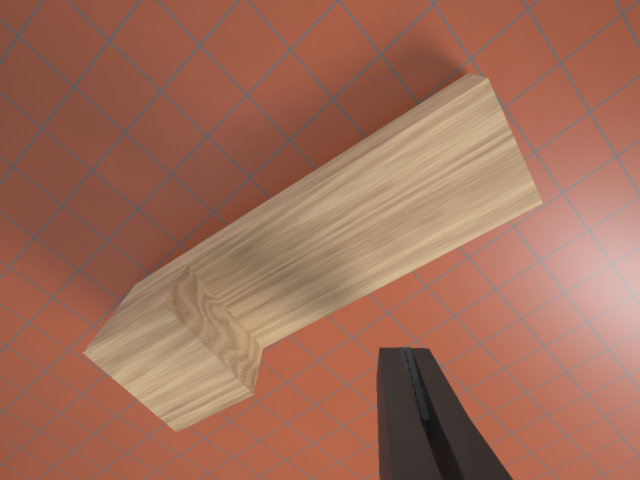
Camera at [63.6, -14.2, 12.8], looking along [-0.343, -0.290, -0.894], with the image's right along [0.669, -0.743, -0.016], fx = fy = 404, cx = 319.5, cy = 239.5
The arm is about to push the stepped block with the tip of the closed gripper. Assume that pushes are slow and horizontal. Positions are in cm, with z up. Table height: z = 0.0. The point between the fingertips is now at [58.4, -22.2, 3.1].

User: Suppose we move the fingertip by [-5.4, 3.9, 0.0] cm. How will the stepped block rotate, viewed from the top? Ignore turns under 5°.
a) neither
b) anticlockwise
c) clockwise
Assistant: c
